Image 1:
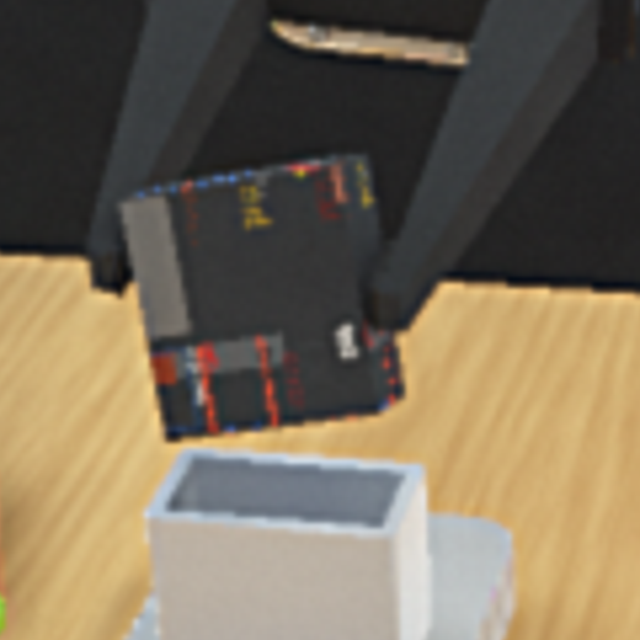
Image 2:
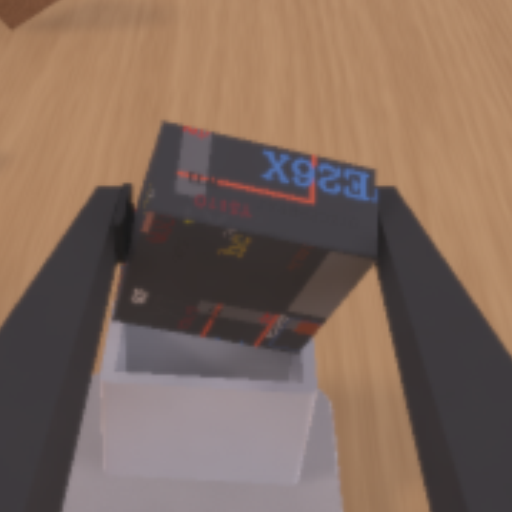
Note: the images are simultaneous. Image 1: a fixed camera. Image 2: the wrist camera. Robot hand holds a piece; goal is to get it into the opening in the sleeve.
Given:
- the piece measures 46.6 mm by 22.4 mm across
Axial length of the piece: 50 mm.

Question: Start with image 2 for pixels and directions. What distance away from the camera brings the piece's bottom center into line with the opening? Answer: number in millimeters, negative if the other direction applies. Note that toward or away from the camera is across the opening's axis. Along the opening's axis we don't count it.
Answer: 0.4
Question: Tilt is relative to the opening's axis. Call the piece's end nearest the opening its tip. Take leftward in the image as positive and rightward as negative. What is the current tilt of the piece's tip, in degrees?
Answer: 12°
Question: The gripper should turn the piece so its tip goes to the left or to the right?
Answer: So the tip goes to the right.
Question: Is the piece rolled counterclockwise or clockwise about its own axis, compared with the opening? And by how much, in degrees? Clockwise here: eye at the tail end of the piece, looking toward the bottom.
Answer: 0°
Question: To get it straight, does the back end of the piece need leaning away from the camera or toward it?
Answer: Away from the camera
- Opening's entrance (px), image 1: x=285, y=490
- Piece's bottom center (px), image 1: x=286, y=420
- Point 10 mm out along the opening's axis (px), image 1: x=282, y=449
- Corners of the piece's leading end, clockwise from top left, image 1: x=167, y=443, x=201, y=425, x=403, y=398, x=376, y=415
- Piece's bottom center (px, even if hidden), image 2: x=210, y=297
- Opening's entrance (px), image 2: x=211, y=342
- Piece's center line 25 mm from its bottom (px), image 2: x=236, y=249
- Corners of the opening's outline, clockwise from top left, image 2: x=125, y=305, x=299, y=316, x=303, y=382, x=114, y=371
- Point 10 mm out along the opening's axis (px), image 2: x=213, y=315
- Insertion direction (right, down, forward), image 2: [-0.08, 0.78, 0.62]
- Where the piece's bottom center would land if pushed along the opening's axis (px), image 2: x=207, y=343
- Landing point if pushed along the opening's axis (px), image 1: x=291, y=490
